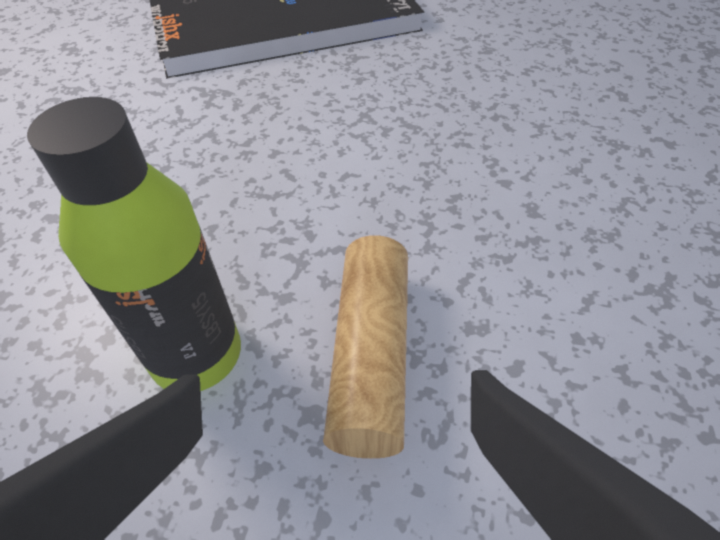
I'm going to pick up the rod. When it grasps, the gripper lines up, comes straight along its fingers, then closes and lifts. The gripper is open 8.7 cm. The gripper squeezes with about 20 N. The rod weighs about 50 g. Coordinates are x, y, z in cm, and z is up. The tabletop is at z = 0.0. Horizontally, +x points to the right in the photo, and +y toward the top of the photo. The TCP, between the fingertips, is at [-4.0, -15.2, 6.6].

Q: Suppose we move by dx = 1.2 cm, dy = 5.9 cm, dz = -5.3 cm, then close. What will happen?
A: It's held firmly, and lifts cleanly.

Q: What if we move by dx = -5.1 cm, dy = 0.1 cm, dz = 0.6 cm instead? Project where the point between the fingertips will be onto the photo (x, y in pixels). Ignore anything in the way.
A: [174, 395]

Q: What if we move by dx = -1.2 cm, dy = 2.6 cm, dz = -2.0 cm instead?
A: [309, 364]

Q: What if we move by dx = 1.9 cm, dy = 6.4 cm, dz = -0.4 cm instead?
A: [388, 259]

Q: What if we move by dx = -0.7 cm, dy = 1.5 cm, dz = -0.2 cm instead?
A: [316, 365]

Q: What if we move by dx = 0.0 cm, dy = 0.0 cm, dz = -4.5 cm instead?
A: [341, 453]

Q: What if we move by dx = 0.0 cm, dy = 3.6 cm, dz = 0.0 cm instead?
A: [338, 312]

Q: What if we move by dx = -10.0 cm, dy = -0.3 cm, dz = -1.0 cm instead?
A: [40, 428]
